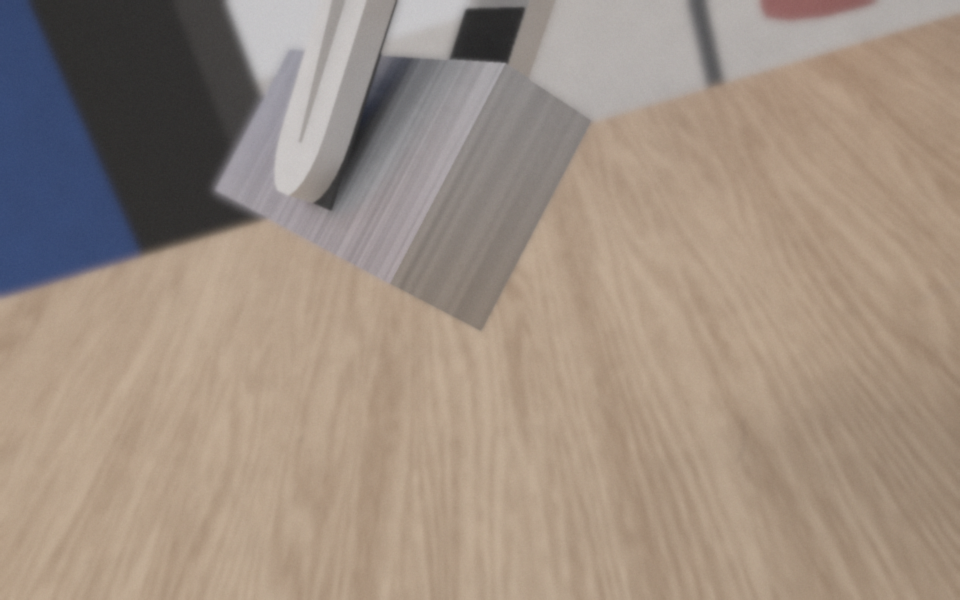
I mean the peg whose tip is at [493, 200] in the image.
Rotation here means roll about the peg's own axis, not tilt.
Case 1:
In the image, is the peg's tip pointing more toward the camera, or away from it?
Toward
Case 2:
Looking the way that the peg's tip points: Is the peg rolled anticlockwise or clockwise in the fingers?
Anticlockwise
